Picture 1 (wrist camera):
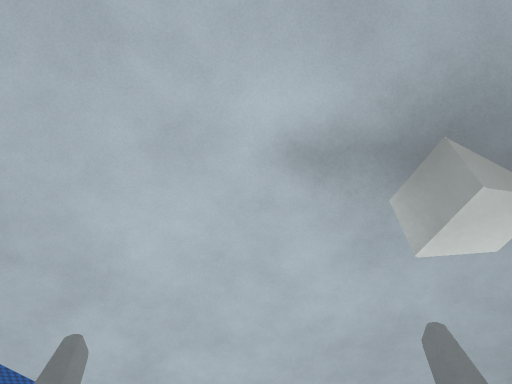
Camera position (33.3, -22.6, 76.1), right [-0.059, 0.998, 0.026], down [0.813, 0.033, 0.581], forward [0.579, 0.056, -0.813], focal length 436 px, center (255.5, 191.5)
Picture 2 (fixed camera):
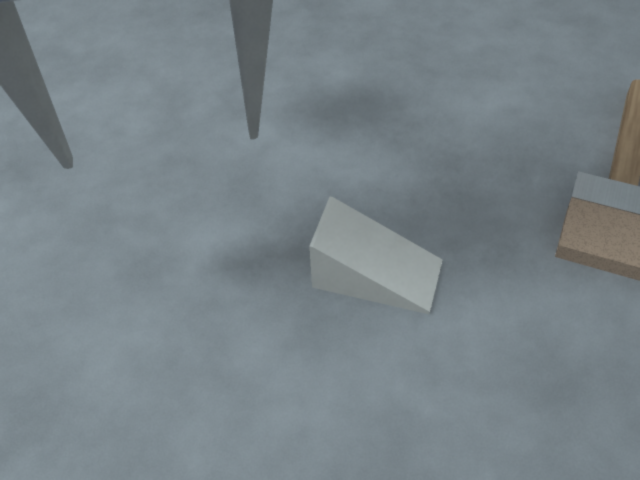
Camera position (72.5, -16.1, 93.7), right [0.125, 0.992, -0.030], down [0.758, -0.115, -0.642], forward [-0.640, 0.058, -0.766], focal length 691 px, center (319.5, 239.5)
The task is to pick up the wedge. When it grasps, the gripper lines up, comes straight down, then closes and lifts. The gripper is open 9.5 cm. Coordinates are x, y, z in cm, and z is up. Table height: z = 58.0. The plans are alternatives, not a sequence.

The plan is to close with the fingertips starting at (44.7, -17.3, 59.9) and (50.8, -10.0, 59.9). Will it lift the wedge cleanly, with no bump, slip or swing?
No

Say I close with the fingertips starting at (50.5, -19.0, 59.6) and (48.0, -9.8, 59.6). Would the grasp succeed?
No
